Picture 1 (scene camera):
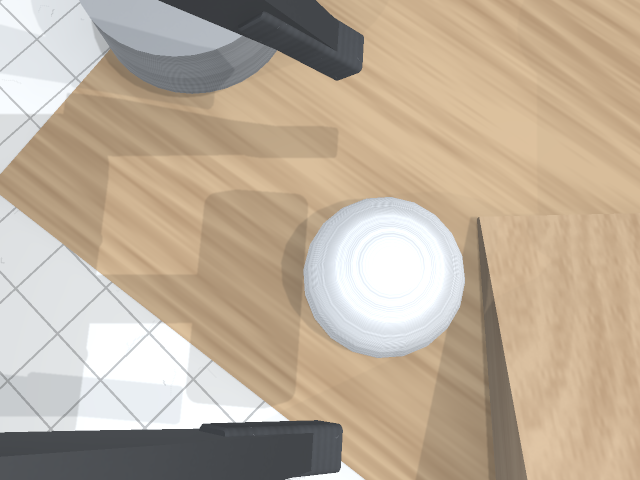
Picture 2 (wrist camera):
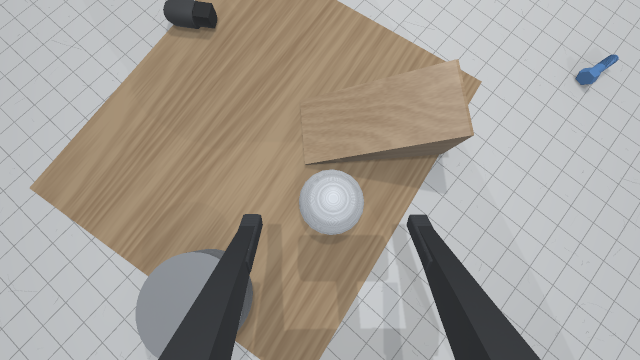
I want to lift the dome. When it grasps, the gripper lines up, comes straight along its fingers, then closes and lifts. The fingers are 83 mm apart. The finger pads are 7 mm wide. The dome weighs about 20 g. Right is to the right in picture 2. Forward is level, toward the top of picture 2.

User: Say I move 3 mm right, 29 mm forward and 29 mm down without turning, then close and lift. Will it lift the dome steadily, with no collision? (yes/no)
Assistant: no
